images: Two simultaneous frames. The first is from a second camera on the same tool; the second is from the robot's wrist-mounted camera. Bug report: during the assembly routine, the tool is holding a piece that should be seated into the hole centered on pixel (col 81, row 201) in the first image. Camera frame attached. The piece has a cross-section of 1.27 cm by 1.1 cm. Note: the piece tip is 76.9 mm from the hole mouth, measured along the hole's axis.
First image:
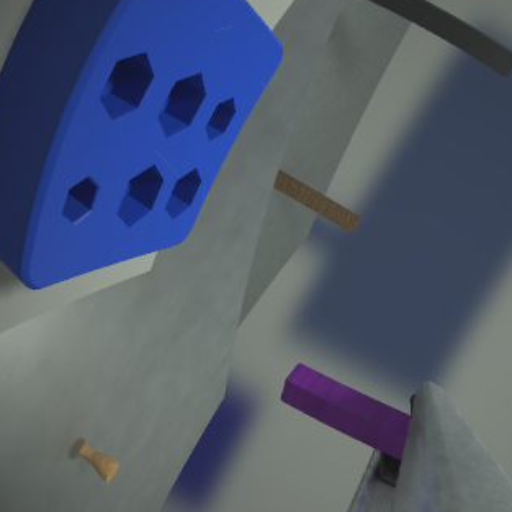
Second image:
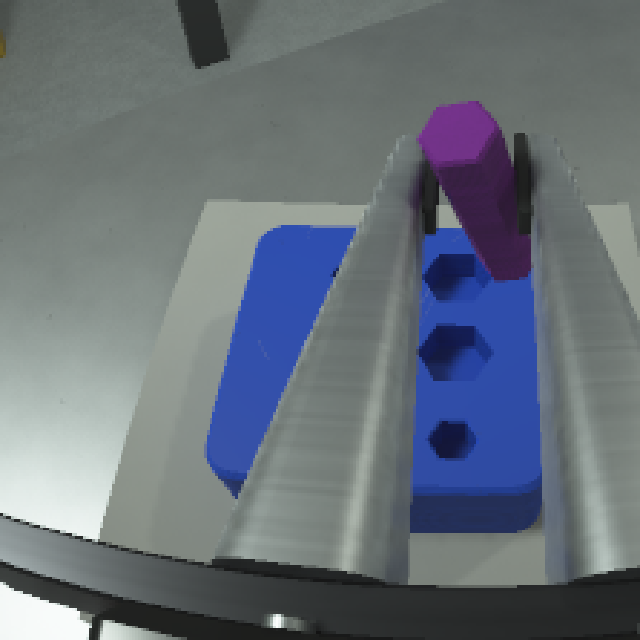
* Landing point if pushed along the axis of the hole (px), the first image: [81, 241]
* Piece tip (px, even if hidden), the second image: [509, 255]
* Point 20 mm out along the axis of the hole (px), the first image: [127, 234]
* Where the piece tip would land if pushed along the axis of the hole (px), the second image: [500, 422]
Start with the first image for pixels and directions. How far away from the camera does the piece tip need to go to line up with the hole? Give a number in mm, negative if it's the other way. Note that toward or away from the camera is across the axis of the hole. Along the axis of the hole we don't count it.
-11.3
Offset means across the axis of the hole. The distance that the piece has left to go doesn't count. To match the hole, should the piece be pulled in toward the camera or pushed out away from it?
Pulled in
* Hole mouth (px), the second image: [453, 439]
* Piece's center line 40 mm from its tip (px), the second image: [467, 156]
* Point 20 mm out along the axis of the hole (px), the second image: [451, 408]
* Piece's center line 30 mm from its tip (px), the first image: [396, 433]
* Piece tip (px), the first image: [292, 382]
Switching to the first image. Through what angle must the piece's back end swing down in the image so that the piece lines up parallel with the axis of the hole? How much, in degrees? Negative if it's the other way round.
+2
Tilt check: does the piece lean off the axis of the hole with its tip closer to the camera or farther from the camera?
Farther
